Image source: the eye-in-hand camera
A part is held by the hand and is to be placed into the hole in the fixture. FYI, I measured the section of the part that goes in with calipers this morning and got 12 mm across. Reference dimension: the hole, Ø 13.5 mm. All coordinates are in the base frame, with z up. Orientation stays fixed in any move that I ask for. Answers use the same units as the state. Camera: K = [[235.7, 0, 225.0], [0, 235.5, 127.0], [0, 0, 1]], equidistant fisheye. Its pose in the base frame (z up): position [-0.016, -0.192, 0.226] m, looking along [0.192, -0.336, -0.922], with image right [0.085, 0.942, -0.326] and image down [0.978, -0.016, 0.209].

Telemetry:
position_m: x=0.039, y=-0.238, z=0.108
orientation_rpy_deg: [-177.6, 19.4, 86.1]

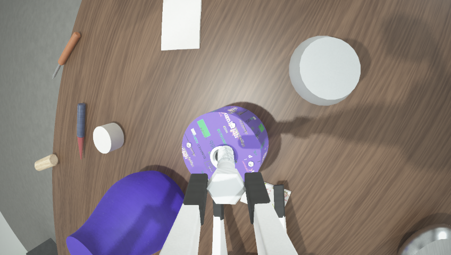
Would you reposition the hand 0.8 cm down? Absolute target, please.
x=0.039, y=-0.238, z=0.100
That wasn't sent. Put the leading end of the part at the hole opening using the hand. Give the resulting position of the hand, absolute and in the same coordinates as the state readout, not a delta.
x=0.050, y=-0.249, z=0.090
